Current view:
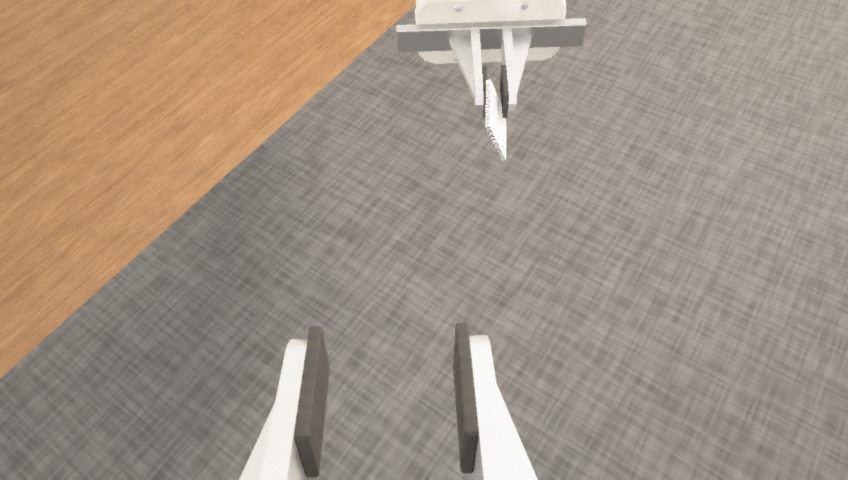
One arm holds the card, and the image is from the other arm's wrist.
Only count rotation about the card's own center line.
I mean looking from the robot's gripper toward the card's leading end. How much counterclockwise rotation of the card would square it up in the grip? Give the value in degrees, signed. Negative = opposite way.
21
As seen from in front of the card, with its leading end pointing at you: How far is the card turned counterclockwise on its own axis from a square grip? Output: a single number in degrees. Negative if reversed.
21
